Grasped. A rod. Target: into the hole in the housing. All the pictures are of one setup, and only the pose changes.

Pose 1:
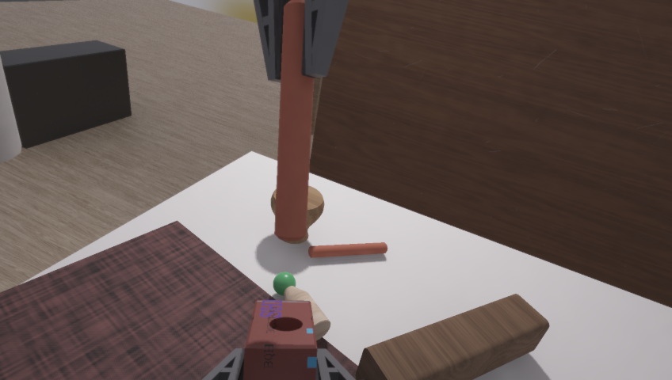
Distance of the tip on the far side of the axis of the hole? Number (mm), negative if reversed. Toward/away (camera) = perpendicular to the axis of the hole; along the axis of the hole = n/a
0.0
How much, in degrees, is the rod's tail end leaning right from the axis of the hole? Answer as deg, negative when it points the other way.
0
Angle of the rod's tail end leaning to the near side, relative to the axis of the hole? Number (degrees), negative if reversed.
0
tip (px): (290, 238)
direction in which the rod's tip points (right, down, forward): [-0.05, 0.99, 0.09]

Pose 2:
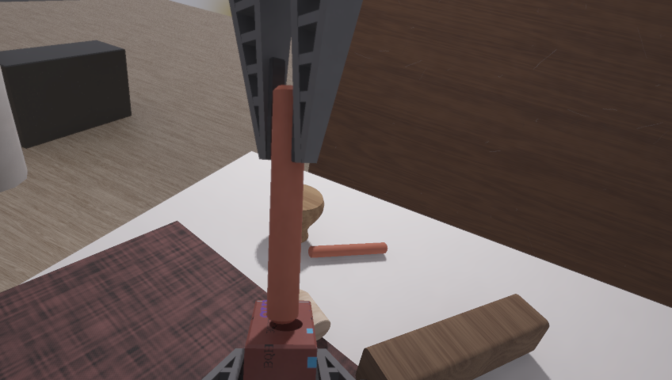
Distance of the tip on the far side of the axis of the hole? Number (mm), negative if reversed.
-2.9
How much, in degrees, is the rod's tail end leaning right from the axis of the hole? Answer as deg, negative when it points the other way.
-1
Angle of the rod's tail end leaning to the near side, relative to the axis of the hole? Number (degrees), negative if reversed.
0
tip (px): (282, 319)
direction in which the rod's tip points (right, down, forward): [-0.04, 0.99, 0.10]

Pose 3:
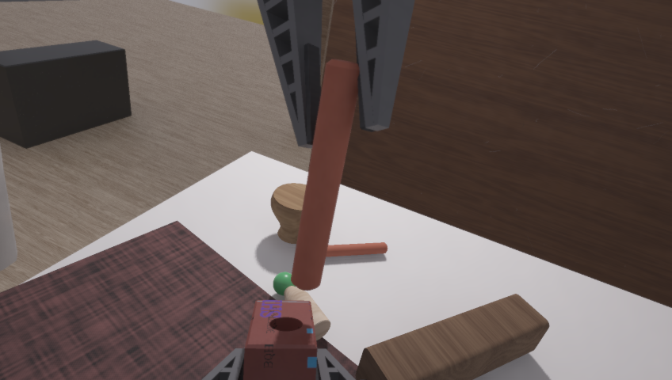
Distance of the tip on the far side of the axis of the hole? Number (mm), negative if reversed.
4.4
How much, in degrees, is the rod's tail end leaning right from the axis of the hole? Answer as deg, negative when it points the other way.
6
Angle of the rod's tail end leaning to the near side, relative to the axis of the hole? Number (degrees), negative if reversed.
17
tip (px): (305, 284)
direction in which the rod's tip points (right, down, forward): [-0.17, 0.92, 0.36]
